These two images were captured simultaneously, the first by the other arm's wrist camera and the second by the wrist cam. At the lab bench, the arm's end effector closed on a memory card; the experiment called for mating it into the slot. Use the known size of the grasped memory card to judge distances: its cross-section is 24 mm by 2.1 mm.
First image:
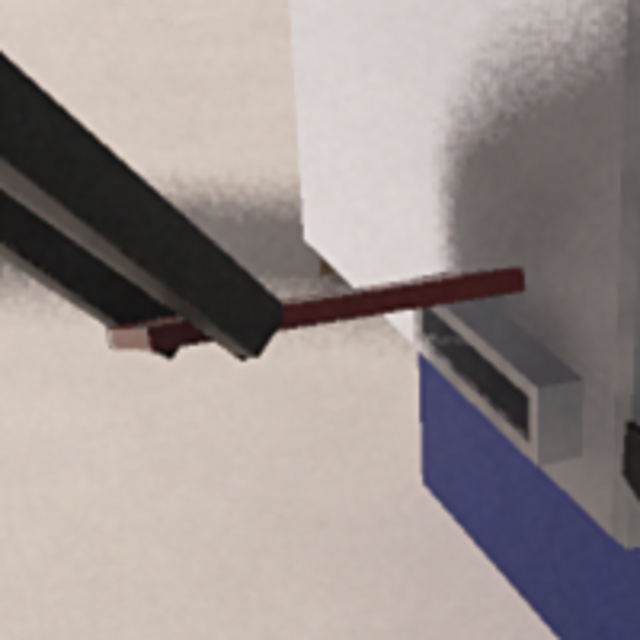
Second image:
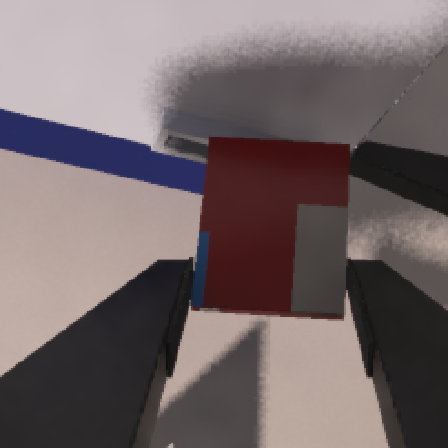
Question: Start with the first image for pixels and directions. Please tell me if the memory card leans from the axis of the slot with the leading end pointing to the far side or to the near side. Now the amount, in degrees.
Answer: near side, 1 degree
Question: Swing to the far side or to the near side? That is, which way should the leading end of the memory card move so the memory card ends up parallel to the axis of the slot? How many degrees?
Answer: far side, 1 degree
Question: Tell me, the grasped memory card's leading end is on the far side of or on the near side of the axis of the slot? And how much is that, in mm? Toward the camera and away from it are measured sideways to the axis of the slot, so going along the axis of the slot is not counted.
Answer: near side, 8 mm
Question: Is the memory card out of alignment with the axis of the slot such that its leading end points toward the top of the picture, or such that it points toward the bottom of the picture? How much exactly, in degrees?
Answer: down, 1 degree
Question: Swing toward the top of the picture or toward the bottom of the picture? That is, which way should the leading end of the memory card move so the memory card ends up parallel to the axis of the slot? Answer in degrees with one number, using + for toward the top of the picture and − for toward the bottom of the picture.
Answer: 1
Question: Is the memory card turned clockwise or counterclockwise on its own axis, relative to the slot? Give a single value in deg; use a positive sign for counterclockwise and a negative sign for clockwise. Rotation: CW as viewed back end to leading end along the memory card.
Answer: 21
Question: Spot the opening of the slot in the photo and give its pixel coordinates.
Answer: (470, 365)
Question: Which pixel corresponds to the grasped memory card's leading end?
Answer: (474, 283)
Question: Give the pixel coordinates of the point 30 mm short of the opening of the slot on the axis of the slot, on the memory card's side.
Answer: (165, 425)
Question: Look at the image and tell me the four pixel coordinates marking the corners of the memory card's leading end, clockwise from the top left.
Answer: (429, 276), (523, 266), (527, 291), (432, 297)
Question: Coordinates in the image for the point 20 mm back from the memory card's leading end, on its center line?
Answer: (260, 317)
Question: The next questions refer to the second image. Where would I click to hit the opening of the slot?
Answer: (235, 159)
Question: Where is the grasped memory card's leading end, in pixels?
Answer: (279, 142)
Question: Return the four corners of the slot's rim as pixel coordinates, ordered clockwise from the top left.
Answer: (169, 136), (305, 170), (297, 180), (163, 147)
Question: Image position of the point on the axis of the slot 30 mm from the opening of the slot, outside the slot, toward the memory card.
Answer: (225, 312)
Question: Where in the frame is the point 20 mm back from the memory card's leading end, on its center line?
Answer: (272, 245)
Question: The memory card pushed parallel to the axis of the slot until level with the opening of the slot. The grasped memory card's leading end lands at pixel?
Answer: (279, 136)
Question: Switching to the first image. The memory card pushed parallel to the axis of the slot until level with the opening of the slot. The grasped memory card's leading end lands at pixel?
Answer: (488, 280)
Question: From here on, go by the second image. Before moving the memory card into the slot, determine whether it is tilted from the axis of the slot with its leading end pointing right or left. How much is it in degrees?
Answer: right, 1 degree
